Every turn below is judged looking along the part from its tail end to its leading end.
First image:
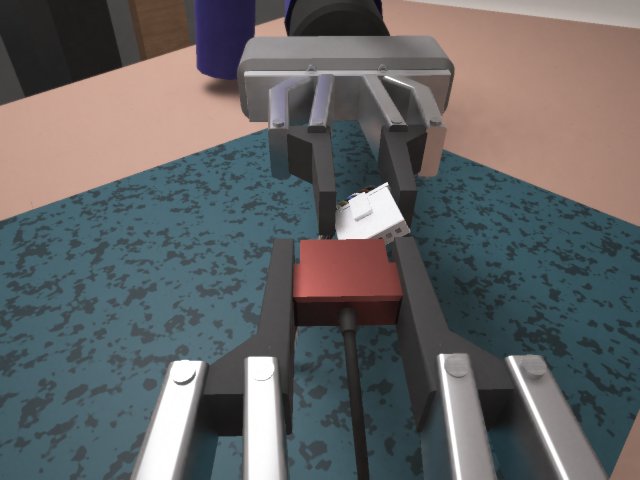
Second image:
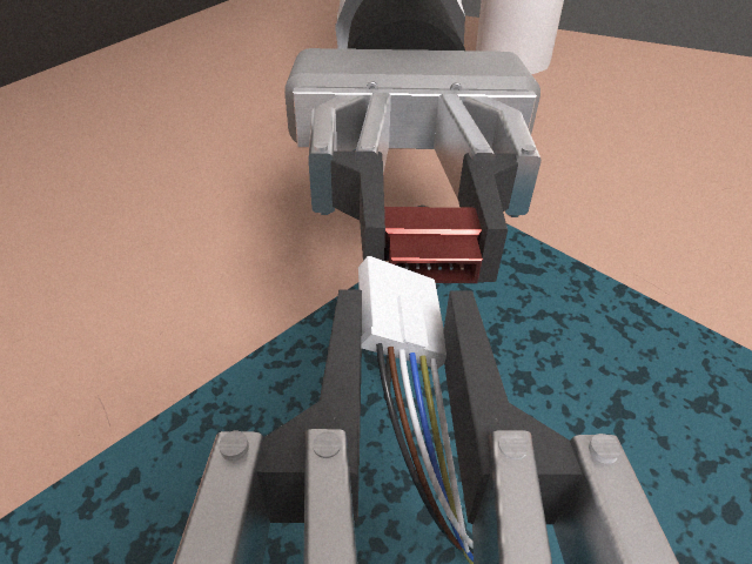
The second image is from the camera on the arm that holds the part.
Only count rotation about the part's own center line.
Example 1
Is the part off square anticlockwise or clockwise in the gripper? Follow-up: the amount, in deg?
clockwise, 30°

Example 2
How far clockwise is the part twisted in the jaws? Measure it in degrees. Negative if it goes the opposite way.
+30
